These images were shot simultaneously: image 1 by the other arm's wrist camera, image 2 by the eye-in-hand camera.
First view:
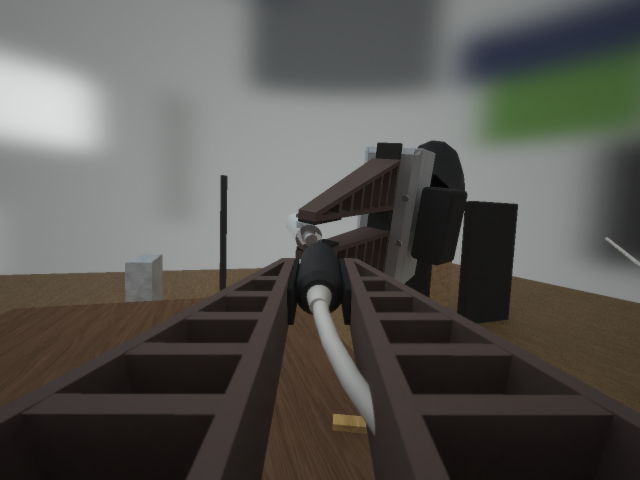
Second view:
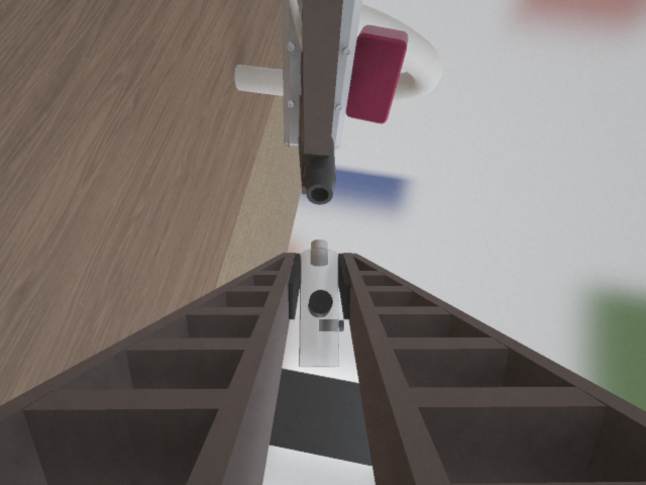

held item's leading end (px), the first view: (311, 240)
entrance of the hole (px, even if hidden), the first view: (319, 254)
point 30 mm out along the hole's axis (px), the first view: (319, 237)
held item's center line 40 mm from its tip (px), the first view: (296, 223)
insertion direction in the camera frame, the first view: [0.00, 0.24, -0.97]
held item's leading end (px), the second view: (319, 242)
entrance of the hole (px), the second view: (319, 194)
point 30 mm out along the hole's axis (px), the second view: (319, 255)
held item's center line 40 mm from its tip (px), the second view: (319, 363)
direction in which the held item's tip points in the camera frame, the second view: [0.00, -0.90, 0.43]
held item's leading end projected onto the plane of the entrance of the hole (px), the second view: (319, 202)
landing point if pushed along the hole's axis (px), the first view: (309, 254)

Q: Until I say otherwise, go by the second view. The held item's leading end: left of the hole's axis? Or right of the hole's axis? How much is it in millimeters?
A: left, 0.1 mm

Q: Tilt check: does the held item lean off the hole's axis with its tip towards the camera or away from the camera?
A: towards

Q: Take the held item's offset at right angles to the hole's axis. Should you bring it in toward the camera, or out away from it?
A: In toward the camera

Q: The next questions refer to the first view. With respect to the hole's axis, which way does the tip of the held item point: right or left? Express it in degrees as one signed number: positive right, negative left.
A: +15

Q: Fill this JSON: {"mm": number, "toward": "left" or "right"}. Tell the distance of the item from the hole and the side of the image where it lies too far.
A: {"mm": 3.8, "toward": "left"}

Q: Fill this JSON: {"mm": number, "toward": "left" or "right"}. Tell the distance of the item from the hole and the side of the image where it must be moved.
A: {"mm": 3.8, "toward": "right"}
